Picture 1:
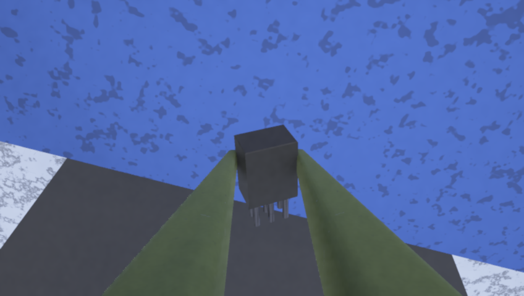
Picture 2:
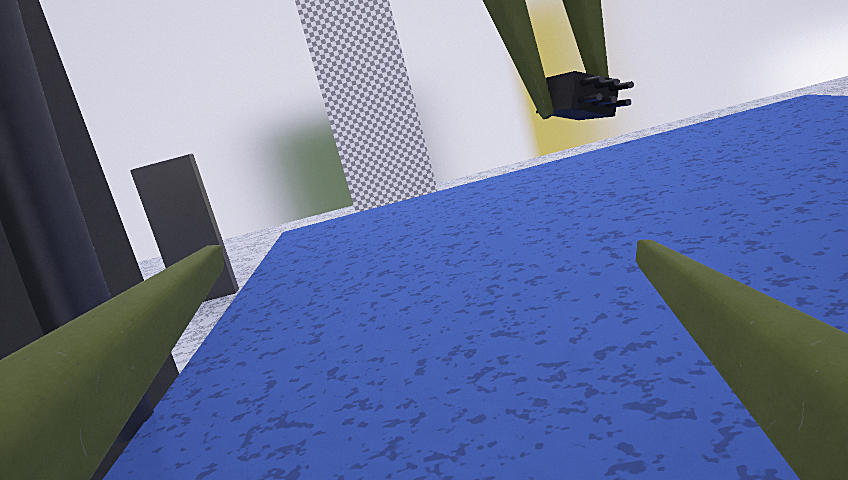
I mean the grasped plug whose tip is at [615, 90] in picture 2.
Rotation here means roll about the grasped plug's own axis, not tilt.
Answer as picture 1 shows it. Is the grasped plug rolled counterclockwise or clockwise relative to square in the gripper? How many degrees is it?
19° counterclockwise
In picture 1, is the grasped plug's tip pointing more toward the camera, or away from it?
Away
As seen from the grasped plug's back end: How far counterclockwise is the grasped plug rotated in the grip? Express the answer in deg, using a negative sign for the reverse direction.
+19
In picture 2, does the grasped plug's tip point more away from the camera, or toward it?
Toward
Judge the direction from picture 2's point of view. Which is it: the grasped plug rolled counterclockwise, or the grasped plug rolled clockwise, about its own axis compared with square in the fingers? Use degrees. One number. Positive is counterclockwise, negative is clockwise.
-19
